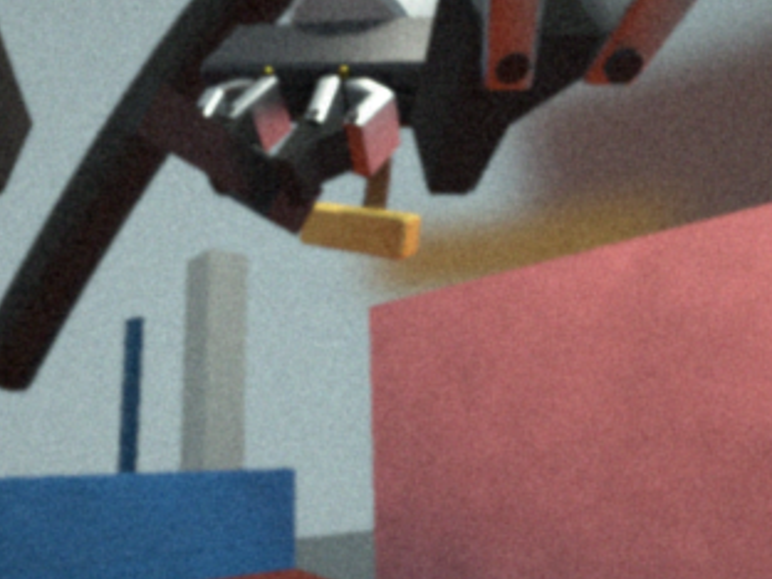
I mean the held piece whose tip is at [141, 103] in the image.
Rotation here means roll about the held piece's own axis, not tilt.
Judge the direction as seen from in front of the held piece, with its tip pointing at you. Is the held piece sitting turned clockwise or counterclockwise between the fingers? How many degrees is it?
19 deg clockwise

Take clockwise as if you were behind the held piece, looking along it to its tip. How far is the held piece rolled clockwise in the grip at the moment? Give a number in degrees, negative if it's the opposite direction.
-19

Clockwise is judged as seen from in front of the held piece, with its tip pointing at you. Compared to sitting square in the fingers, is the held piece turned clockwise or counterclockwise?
clockwise
